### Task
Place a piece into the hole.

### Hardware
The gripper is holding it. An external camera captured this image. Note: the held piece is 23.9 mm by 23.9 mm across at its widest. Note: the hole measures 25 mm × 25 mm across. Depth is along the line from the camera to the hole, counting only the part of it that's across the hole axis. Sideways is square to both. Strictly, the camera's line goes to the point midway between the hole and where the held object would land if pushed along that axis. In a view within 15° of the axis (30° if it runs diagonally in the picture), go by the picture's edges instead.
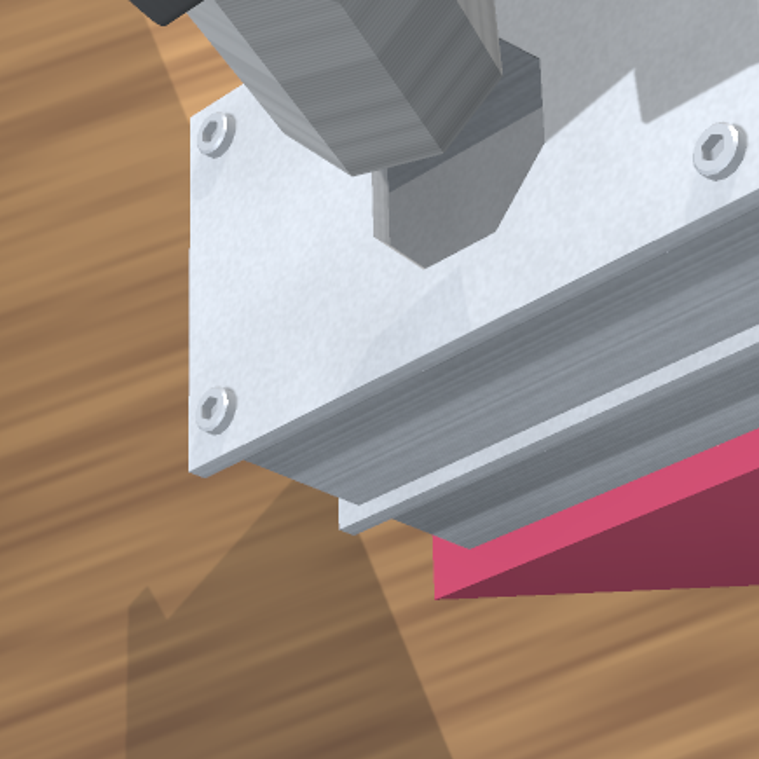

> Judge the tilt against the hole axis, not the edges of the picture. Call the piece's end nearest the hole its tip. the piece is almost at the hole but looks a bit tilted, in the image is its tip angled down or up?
its tip is angled down.
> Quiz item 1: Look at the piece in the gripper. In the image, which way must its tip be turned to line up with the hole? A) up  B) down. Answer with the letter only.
A
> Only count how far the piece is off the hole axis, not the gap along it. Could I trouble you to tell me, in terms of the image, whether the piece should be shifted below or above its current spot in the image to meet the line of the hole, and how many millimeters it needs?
Below, 4.2 mm
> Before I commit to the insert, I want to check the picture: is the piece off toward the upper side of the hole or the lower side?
It's off toward the upper side in the picture.
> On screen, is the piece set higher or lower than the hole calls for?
higher
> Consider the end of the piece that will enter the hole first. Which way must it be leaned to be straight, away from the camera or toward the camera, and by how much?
Toward the camera, 20°
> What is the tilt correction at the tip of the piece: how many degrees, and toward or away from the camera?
20° toward the camera
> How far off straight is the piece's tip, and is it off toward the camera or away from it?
20°, away from the camera
